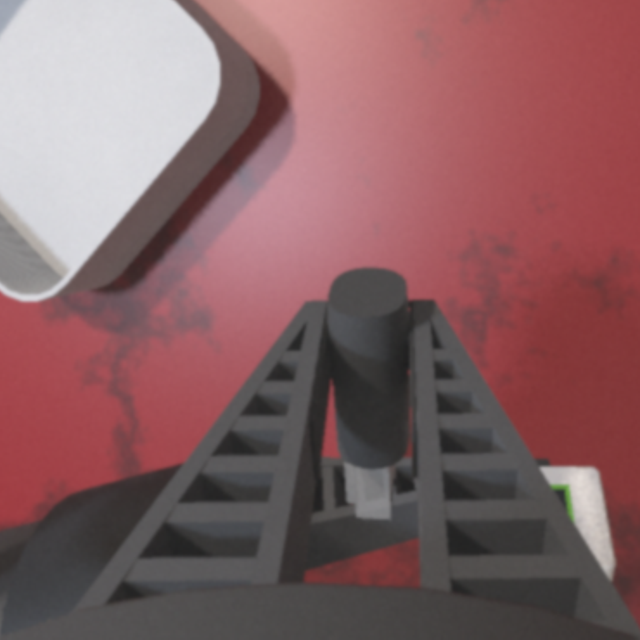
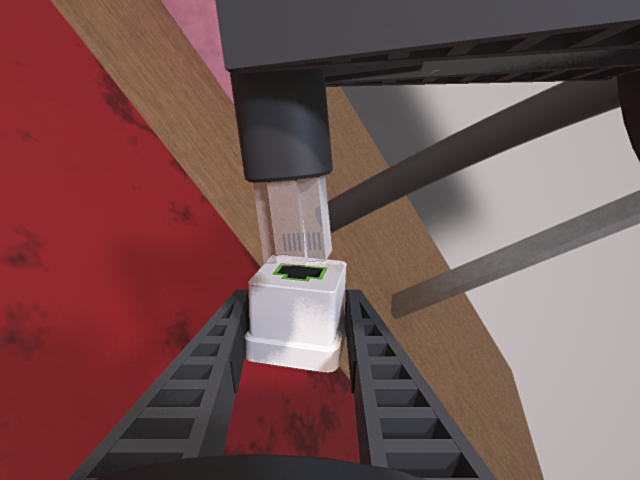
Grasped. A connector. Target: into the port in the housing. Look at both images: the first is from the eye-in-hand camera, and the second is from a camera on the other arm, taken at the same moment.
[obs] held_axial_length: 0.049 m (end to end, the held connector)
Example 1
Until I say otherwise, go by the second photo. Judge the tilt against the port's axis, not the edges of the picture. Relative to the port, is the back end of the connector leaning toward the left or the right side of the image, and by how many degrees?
Toward the left side, 7 degrees
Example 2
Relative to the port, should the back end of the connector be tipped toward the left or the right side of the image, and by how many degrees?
Toward the right side, 7 degrees
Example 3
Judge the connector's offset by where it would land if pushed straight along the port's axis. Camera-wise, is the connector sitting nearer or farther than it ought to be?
nearer
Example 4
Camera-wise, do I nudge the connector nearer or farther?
farther
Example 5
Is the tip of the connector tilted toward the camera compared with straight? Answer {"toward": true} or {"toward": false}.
{"toward": true}
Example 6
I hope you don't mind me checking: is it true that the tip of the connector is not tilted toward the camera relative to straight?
No
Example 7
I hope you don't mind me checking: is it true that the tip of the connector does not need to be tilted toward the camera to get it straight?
Yes
